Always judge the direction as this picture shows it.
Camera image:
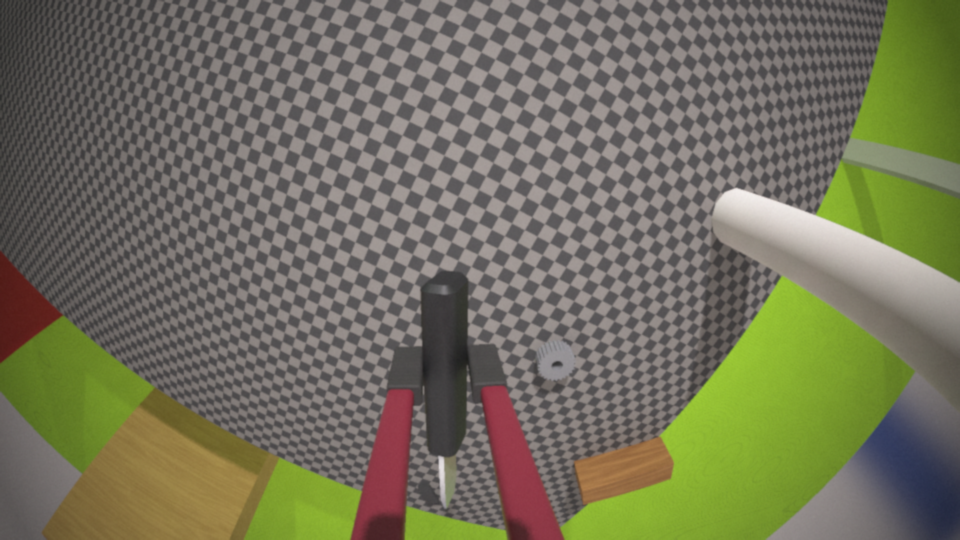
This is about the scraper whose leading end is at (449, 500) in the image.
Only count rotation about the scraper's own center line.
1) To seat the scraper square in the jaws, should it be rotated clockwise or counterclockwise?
Counterclockwise
